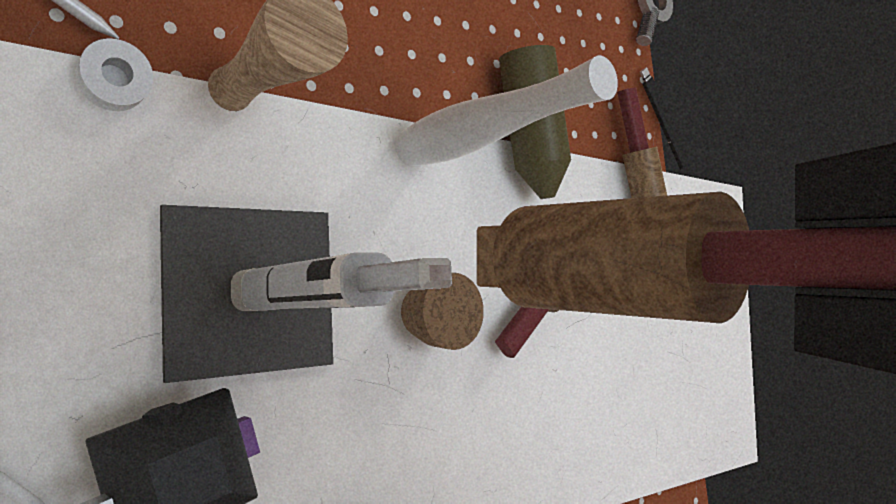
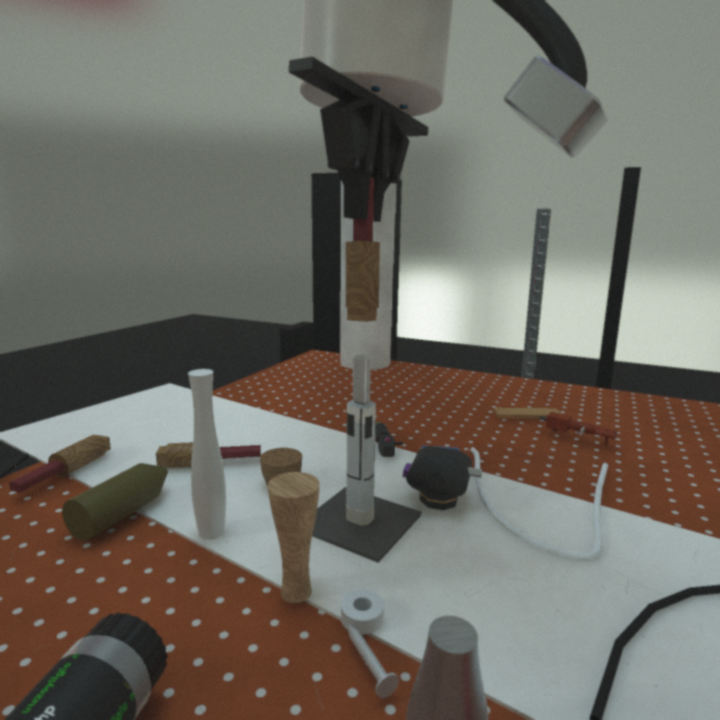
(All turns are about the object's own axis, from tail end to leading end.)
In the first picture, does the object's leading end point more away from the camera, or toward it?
Away
